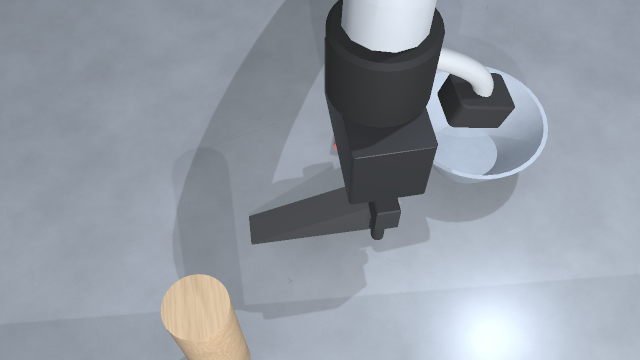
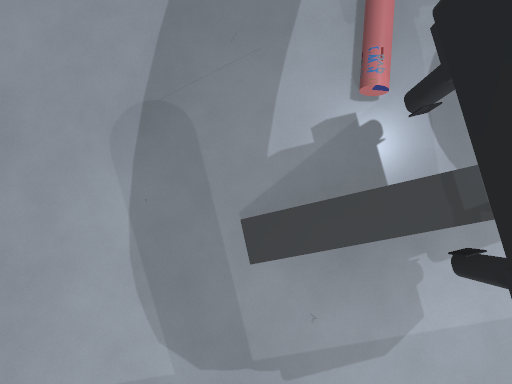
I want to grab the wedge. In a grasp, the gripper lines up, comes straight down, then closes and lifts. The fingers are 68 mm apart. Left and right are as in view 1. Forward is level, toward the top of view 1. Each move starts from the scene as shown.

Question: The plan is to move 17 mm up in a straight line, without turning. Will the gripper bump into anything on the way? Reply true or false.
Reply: false

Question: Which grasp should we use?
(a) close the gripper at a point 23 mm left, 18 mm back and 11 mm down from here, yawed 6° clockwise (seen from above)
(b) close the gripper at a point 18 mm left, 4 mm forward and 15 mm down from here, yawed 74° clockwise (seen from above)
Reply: (a)

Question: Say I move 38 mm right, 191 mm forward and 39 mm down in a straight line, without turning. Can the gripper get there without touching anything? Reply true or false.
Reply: false
